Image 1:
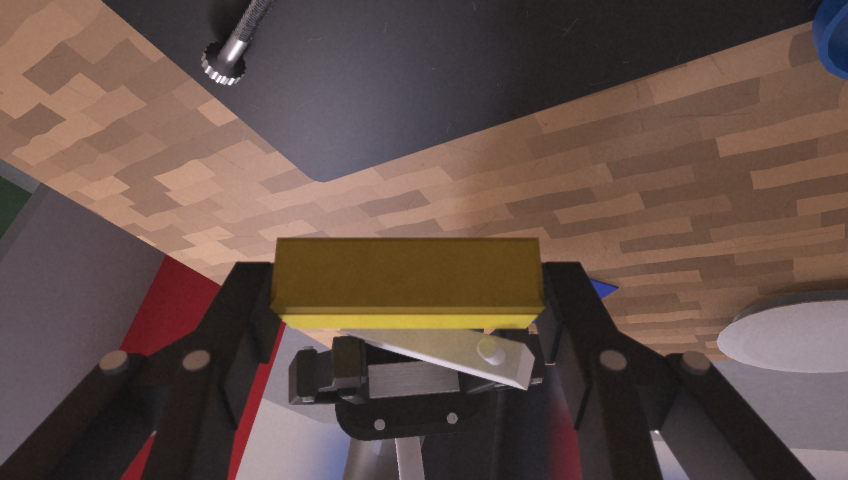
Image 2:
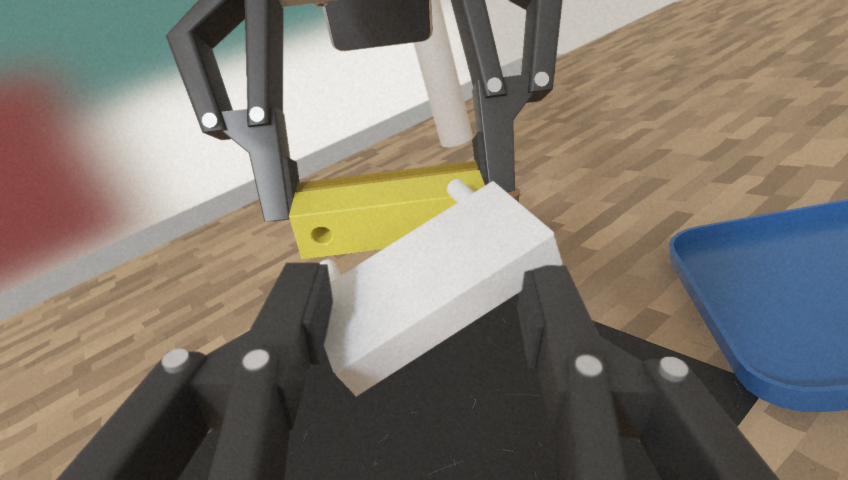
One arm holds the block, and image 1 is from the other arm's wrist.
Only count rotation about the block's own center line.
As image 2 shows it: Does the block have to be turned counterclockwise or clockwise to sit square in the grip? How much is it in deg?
23.2° clockwise
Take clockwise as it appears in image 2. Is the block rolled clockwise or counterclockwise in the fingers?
counterclockwise
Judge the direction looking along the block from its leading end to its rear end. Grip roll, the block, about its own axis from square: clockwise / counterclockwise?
clockwise
